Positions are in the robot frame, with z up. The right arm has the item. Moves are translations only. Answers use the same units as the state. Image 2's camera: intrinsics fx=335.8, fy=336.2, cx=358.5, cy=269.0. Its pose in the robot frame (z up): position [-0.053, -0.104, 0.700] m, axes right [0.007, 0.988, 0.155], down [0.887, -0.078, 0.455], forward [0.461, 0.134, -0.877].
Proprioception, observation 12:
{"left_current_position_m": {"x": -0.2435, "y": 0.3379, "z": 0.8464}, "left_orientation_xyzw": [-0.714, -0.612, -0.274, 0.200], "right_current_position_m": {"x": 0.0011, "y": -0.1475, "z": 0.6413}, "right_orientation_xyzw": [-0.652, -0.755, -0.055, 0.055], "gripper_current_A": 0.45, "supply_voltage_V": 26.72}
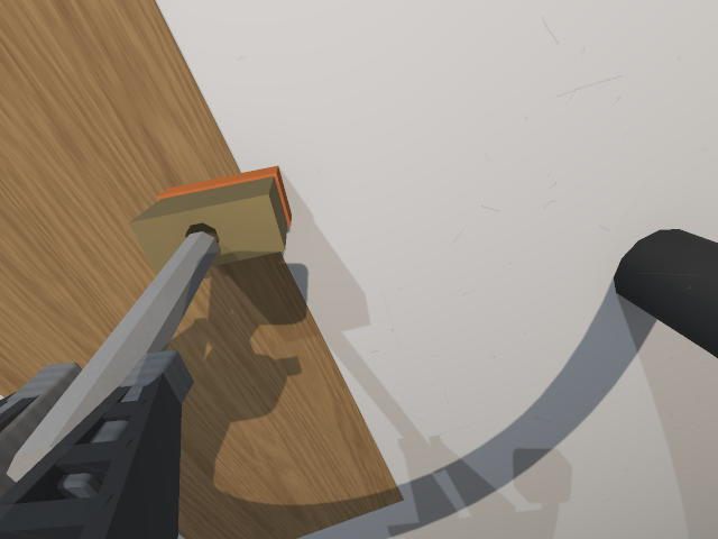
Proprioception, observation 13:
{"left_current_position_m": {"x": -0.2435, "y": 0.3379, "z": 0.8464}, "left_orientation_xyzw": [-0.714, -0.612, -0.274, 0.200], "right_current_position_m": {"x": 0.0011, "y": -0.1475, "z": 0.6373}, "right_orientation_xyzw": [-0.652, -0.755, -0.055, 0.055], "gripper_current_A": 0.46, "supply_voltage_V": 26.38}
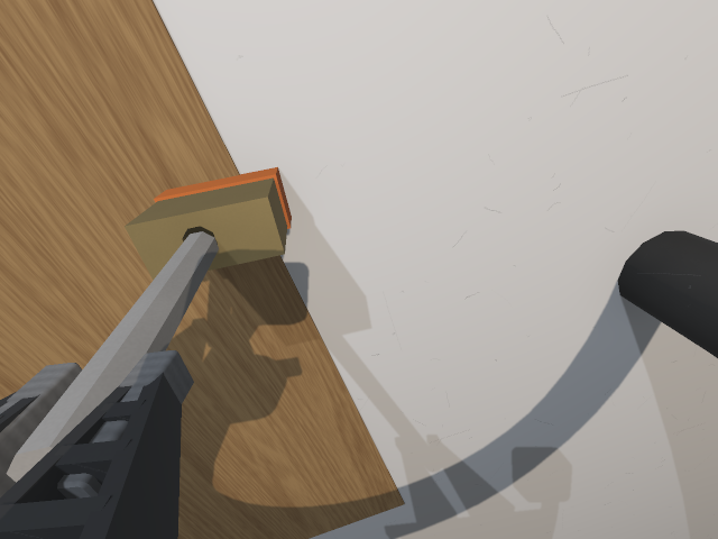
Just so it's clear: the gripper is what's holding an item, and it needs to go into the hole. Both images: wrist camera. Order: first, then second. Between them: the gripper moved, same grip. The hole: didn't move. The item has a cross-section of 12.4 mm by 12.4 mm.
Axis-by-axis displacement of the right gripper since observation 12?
{"x": 0.0000, "y": 0.0000, "z": -0.0040}
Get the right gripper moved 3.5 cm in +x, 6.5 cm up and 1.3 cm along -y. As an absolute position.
{"x": 0.0361, "y": -0.1605, "z": 0.7023}
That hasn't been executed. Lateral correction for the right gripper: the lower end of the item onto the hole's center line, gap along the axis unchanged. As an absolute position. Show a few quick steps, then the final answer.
Now at {"x": 0.0011, "y": -0.1475, "z": 0.6373}
Move by {"x": -0.0021, "y": -0.0003, "z": 0.0000}
x: 0.0011 - 0.0021 = -0.0010
y: -0.1475 - 0.0003 = -0.1478
z: 0.6373 + 0.0000 = 0.6373
Answer: {"x": -0.0010, "y": -0.1478, "z": 0.6373}
